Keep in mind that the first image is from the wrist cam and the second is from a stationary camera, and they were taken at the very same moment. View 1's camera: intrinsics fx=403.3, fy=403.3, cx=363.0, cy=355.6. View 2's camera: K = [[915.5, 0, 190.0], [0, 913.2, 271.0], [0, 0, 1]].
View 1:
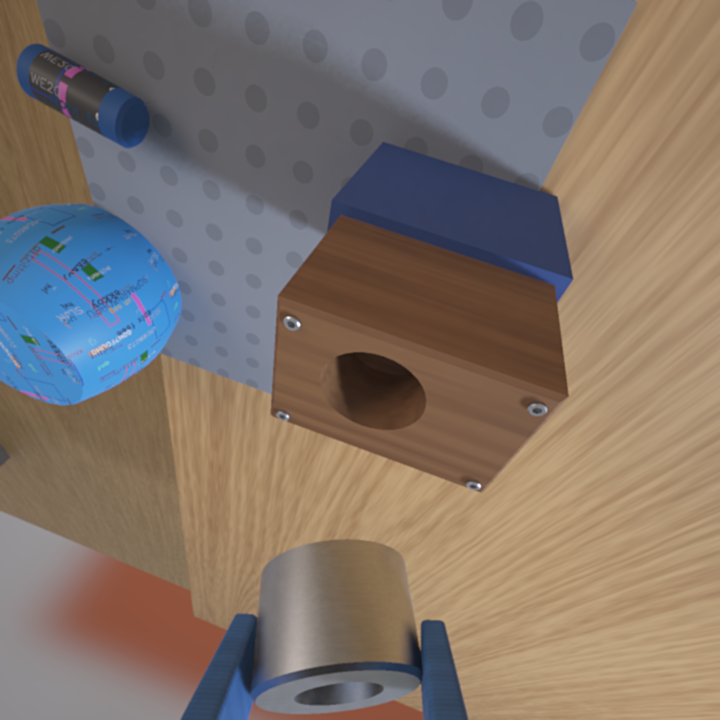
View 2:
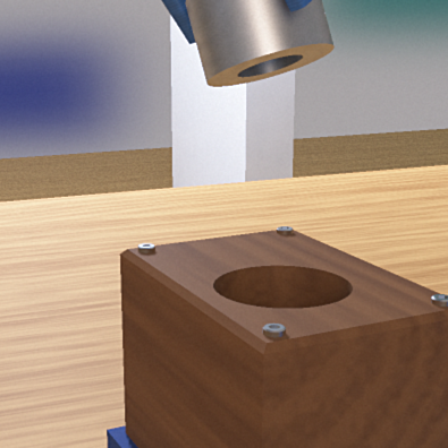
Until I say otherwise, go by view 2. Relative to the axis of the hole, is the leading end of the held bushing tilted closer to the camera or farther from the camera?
closer
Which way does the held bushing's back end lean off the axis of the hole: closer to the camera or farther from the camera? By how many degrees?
farther, 15°
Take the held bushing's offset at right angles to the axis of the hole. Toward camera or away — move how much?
3.9 mm toward the camera.
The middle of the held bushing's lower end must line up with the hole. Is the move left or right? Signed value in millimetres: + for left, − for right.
-3.8
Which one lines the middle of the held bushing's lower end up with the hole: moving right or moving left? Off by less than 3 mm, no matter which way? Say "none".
right
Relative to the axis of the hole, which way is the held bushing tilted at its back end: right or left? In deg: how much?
left, 16°
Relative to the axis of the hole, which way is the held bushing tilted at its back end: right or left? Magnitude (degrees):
left, 16°
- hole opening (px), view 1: (371, 394)
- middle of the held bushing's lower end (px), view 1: (334, 573)
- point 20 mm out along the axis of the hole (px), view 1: (351, 449)
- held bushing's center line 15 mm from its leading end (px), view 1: (338, 664)
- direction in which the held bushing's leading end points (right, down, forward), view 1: [-0.10, -0.64, 0.76]
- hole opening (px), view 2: (282, 285)
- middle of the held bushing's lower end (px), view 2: (270, 66)
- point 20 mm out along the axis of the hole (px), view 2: (284, 201)
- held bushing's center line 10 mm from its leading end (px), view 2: (258, 22)
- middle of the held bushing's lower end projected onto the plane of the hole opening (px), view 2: (266, 279)
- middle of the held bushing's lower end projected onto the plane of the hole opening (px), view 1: (389, 397)
